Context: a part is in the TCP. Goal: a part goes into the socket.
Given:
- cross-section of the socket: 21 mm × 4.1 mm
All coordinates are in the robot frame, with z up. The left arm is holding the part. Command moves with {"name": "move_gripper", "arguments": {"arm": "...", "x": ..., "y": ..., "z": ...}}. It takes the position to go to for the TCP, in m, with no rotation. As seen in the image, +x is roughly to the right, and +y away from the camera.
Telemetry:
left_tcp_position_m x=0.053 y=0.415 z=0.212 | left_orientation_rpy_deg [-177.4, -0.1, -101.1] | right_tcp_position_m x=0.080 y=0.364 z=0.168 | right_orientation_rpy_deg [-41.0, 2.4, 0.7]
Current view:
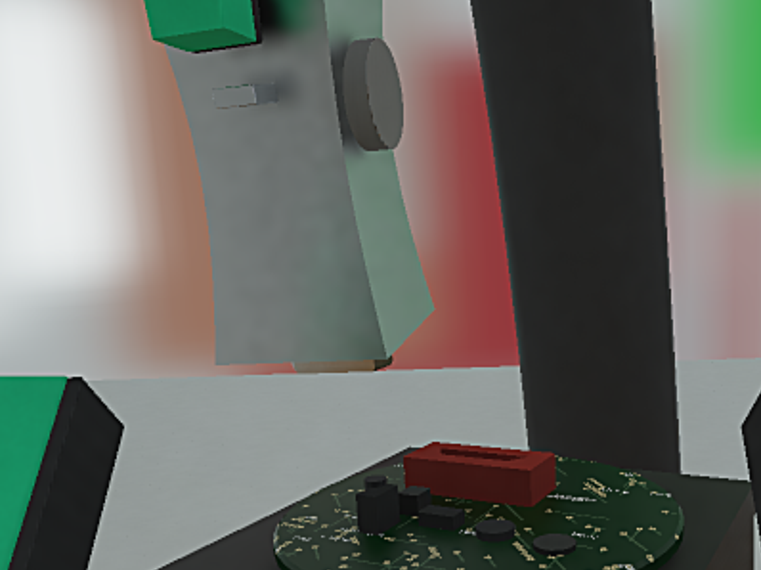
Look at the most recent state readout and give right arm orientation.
[-41.0, 2.4, 0.7]
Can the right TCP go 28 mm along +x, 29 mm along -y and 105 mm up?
{"name": "move_gripper", "arguments": {"arm": "right", "x": 0.108, "y": 0.335, "z": 0.273}}
